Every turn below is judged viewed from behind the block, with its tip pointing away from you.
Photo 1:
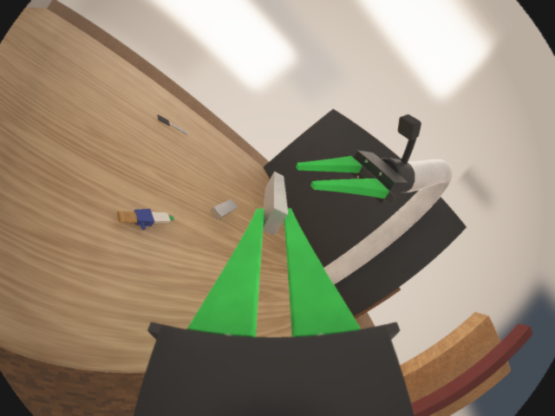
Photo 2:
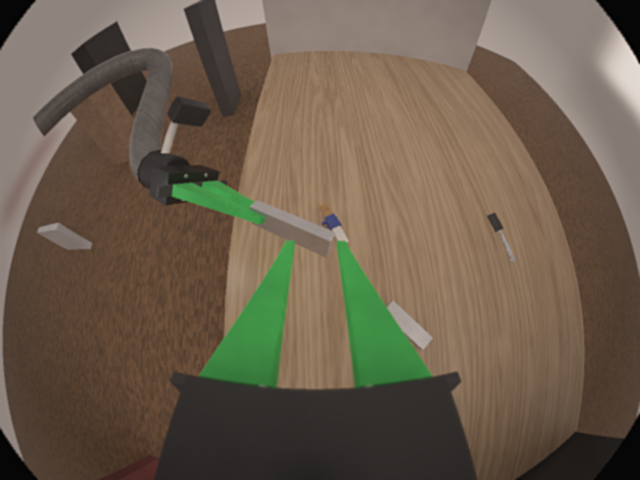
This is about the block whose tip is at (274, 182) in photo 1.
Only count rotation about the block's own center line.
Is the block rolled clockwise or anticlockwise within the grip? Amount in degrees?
27° clockwise

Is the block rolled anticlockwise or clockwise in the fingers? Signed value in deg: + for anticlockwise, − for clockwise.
-27
